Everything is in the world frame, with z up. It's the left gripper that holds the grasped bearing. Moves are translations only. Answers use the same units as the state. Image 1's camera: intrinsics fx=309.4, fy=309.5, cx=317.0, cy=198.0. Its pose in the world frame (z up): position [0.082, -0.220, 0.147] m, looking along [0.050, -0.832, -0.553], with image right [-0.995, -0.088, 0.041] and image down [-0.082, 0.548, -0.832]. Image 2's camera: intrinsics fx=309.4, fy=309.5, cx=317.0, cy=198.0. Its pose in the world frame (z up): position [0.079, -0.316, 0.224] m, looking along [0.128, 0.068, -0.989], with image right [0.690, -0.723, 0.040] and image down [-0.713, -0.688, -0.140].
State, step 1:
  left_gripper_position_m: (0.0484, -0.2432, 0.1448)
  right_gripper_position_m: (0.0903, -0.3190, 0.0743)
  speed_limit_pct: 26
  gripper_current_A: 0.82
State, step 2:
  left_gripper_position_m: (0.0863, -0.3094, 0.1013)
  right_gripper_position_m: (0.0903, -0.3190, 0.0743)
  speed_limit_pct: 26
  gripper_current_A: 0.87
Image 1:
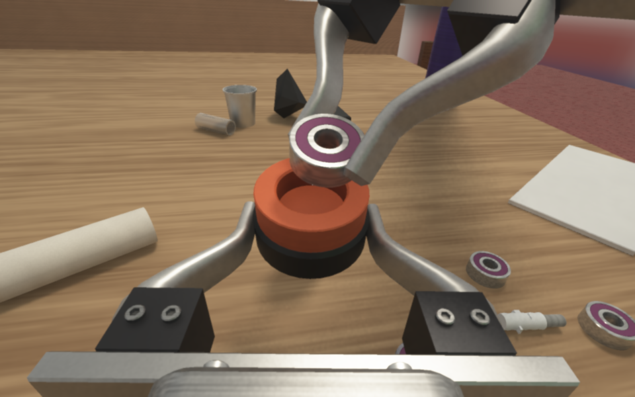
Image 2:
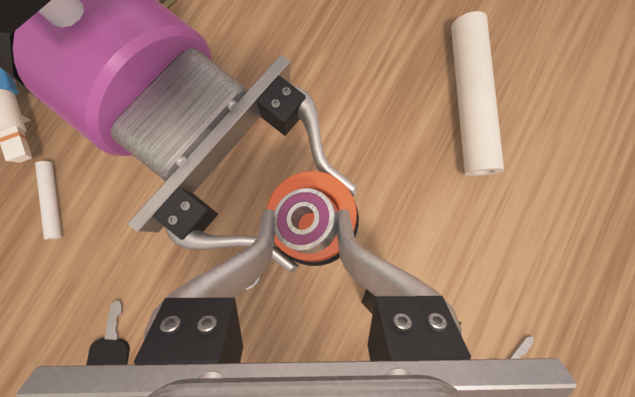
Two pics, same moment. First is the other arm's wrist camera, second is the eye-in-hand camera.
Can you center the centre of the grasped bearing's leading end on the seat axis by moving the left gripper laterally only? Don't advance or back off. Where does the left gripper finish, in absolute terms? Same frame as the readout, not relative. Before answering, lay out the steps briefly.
Now at (0.0863, -0.3094, 0.1013)
Move by (0.0039, 0.0042, -0.0007)
x: 0.0863 + 0.0039 = 0.0902
y: -0.3094 + 0.0042 = -0.3052
z: 0.1013 - 0.0007 = 0.1006
Final answer: (0.0902, -0.3052, 0.1006)

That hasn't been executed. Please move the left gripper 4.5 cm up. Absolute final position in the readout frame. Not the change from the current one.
(0.0863, -0.3094, 0.1463)
